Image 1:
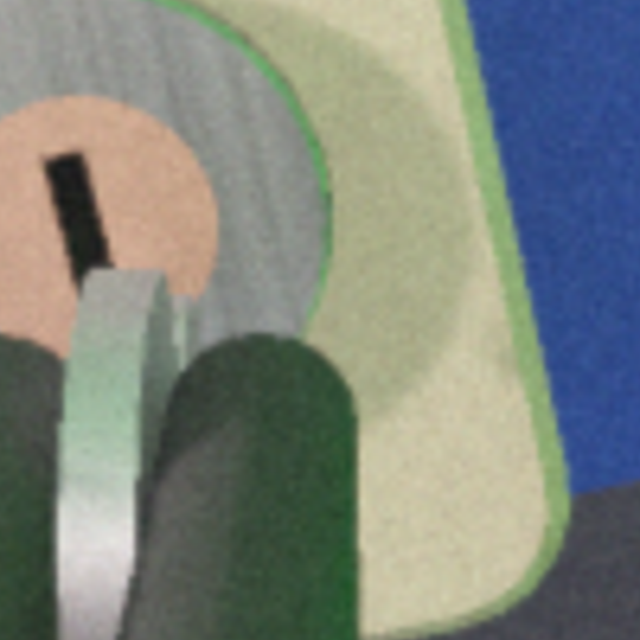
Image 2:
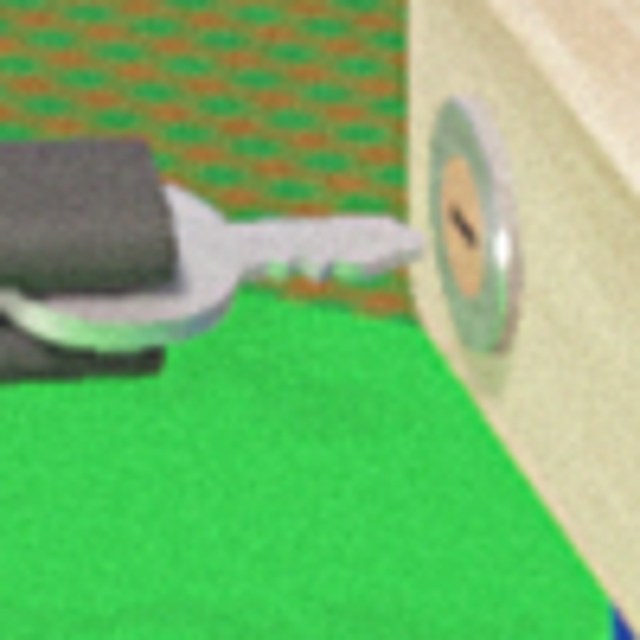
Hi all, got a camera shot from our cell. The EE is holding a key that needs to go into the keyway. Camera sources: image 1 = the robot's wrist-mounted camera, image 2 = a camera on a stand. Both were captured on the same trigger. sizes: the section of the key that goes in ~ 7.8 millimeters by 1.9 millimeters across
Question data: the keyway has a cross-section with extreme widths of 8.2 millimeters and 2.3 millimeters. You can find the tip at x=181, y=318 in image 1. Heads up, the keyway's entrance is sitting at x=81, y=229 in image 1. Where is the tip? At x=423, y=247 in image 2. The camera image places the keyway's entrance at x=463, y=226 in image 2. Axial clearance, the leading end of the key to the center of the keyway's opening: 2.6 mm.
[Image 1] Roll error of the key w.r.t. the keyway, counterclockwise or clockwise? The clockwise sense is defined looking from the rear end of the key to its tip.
clockwise
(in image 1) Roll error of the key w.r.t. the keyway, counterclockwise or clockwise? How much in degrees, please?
12.1° clockwise
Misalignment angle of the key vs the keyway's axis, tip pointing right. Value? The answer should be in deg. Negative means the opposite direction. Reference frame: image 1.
2.4
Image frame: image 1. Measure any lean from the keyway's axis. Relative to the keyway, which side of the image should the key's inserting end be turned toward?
Left
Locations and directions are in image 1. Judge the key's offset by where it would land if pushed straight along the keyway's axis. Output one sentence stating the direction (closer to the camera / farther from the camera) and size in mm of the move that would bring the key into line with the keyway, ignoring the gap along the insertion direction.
Move it 3 mm closer to the camera.
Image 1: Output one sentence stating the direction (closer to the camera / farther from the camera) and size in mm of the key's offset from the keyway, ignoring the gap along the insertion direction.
The key is 3 mm farther from the camera.
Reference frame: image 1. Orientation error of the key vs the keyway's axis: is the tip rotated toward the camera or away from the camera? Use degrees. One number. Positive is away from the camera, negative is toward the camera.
-2.7
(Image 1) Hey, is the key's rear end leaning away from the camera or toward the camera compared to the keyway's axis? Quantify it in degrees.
2.7° away
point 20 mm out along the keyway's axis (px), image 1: x=58, y=348
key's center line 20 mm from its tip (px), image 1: x=148, y=465
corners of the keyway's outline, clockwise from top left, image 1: x=39, y=158, x=83, y=148, x=123, y=299, x=79, y=309
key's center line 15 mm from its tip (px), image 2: x=272, y=253
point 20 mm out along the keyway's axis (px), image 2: x=262, y=248
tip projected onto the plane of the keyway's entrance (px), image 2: x=448, y=244
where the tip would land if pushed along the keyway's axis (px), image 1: x=182, y=303
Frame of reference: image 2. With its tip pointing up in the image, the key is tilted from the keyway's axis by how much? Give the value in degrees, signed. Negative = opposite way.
-3.7
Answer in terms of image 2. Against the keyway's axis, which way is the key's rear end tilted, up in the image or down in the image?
up
